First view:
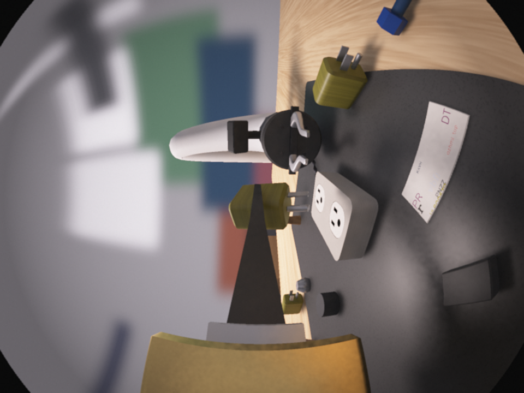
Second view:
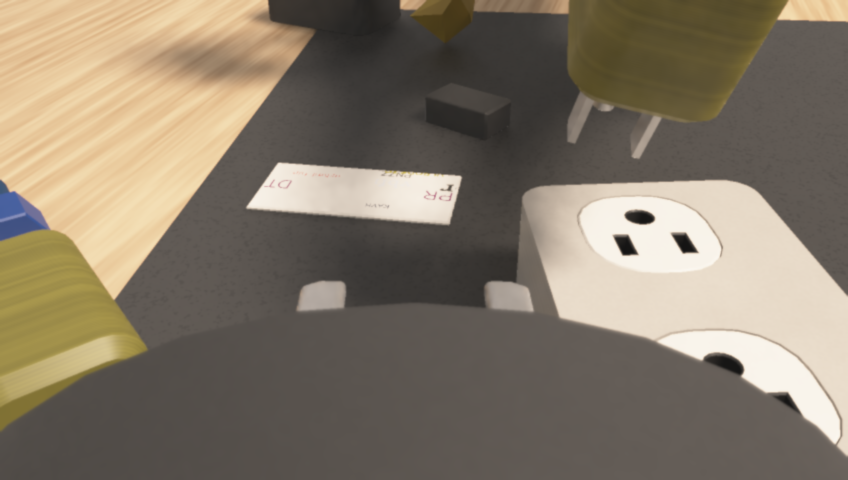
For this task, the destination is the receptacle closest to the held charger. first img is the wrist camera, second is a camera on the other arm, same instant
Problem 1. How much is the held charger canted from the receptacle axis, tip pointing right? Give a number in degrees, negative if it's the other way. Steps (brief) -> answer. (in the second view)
Tip at [601, 123]
20 mm back along its center line: [641, 39]
If it were straight, that would be at [614, 23]
The difference has a component of 29.8 px right
At about 5.67 px/mm, that's 29.8 / 5.67 = 5.3 mm
Its back end leans asin(5.3 / 20) = 15° that way, so its tip points left
Answer: -15
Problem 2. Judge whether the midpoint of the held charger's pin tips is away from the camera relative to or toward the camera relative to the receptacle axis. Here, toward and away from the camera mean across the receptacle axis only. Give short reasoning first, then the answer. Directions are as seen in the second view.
The second view: tip at [601, 123], receptacle at [647, 230]
The first view: tip at [308, 204], receptacle at [336, 219]
Let g be the gap along the axis, d the offset away from the second view's camera, and s the offset to the right in the second view
s ≈ -12.3 mm
In the second view it looks 19.5 mm out along the axis: 0.86 g + 0.51 d + 0.02 s = 19.5
In the first view it looks 21.7 mm out along the axis: 0.91 g - 0.28 d + 0.3 s = 21.7
Solving: g = 26.2 mm, d = -5.5 mm
Answer: toward
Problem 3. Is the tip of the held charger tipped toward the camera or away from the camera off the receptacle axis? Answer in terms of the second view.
away
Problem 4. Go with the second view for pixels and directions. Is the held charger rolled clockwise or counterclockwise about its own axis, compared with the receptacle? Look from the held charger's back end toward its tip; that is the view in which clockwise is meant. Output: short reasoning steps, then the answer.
Across its tip, its midline runs from [567, 115] to [636, 131]
Matched to the receptacle, that would run from [567, 119] to [635, 128]
So it's rolled about 9° clockwise
Answer: clockwise
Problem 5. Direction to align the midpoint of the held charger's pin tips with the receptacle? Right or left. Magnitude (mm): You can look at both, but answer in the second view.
right, 12.3 mm
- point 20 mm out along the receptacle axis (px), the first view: [314, 219]
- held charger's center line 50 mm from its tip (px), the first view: [249, 205]
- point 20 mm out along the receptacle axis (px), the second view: [662, 147]
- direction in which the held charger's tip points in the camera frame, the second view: [-0.18, 0.63, 0.75]
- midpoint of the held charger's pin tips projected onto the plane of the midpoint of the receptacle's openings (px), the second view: [587, 235]
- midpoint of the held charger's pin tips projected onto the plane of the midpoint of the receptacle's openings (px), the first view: [338, 204]
